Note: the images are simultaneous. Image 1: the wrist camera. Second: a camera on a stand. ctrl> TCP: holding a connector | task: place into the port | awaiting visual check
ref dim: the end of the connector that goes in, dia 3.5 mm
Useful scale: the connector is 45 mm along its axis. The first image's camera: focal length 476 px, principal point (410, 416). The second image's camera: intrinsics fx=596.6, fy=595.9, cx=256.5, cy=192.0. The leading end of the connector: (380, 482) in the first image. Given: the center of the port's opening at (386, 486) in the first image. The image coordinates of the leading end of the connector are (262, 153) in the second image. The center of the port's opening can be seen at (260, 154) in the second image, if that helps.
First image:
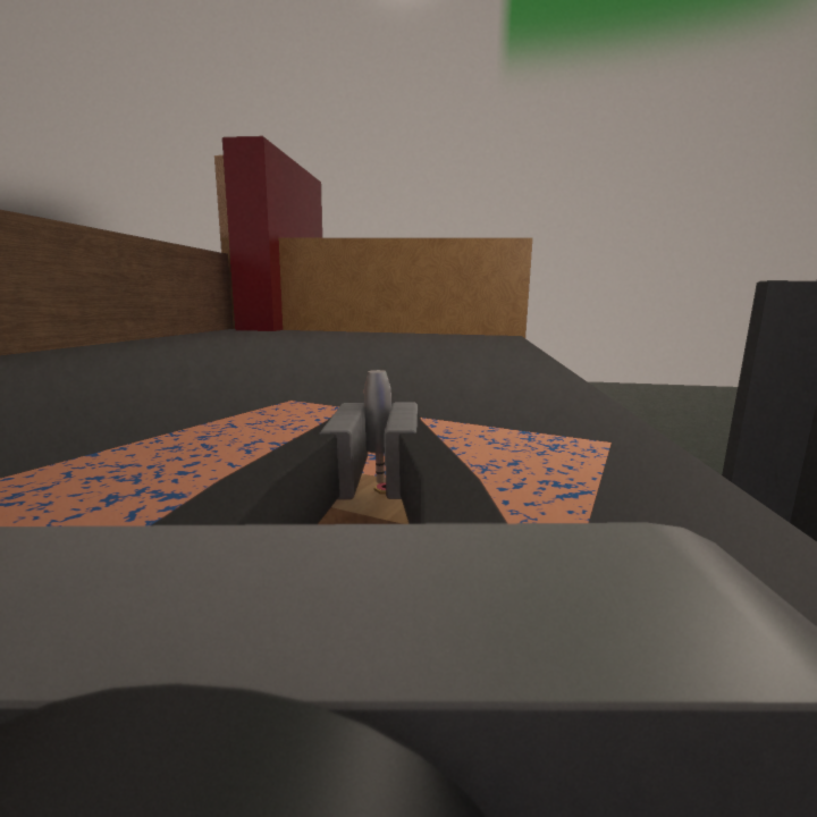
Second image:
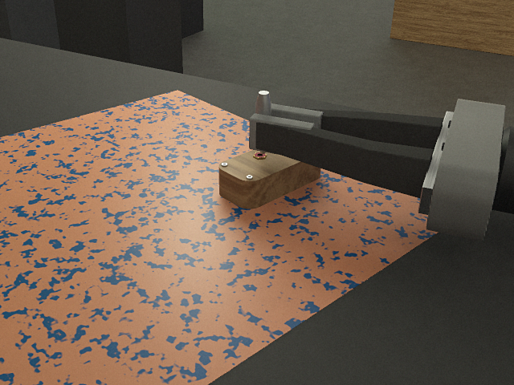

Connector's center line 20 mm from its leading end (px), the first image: (379, 434)
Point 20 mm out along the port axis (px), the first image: (386, 439)
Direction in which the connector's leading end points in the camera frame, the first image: [0.02, 0.97, 0.24]
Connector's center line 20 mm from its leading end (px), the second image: (263, 127)
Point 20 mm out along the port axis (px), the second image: (260, 128)
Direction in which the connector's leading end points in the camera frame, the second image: [-0.01, 0.86, 0.51]
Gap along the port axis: 2.7 mm
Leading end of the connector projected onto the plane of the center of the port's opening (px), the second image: (262, 156)
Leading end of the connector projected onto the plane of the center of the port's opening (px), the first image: (380, 489)
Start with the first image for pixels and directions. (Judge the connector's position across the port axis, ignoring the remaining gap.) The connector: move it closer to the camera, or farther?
Farther
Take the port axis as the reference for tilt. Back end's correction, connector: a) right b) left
a
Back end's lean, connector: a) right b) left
b
